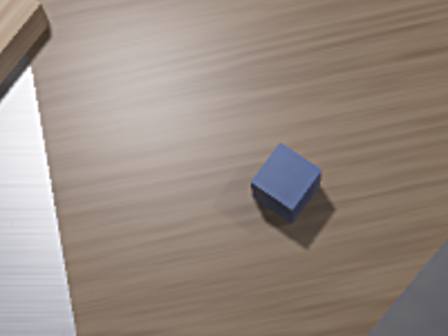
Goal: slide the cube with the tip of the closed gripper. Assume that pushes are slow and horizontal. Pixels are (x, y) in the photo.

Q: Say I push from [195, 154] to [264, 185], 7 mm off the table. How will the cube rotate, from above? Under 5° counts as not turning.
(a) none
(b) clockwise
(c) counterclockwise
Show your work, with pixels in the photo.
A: In the photo, it goes mostly right.
The center of mass is at [286, 183].
The push's line passes below the center of mass.
Pushing right, below the center of mass, turns it counterclockwise.
Answer: c
